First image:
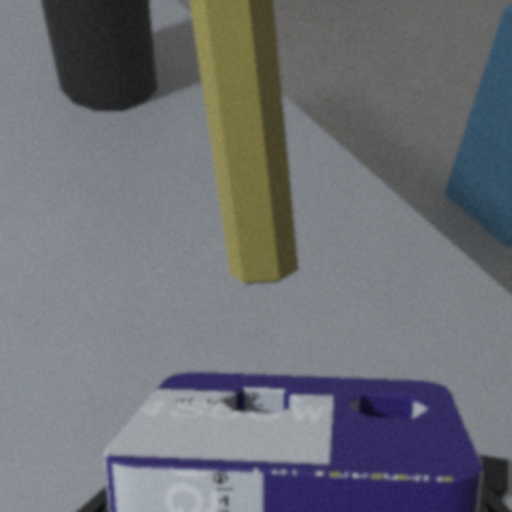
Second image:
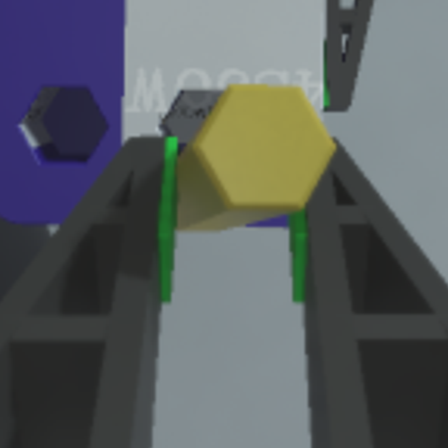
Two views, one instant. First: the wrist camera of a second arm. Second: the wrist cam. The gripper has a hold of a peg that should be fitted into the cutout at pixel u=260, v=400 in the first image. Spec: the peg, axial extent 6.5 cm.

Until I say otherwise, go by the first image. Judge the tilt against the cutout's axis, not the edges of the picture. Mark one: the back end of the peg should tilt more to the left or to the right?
right
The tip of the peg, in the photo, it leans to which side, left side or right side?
right
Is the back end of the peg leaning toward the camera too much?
Yes
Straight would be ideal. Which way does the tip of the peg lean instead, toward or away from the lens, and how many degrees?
Away from the lens, 8.3°
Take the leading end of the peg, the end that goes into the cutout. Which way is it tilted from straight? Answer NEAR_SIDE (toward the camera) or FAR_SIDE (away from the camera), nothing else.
FAR_SIDE
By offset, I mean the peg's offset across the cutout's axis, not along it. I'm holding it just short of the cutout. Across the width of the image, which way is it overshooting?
To the right.
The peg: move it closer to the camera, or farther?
Closer
